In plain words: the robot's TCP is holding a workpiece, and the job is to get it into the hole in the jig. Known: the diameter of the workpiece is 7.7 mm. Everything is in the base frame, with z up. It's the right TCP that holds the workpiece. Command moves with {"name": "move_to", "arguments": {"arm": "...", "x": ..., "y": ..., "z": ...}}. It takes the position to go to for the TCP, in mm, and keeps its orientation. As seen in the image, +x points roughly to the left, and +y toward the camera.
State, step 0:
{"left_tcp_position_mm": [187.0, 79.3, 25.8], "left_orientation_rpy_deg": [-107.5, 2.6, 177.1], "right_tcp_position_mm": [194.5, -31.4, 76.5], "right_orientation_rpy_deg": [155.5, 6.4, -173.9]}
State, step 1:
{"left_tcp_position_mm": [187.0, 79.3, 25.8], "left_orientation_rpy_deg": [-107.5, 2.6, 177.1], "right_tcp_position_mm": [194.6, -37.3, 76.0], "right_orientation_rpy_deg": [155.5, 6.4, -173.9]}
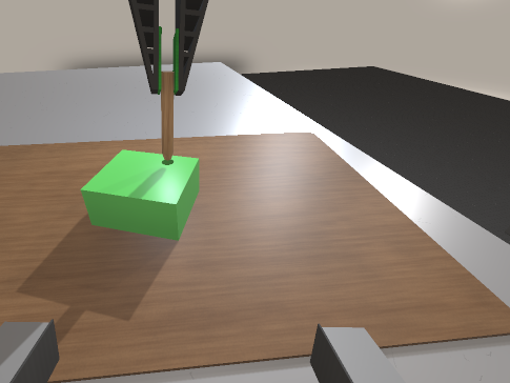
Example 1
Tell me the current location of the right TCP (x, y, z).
[194.6, -37.3, 76.0]
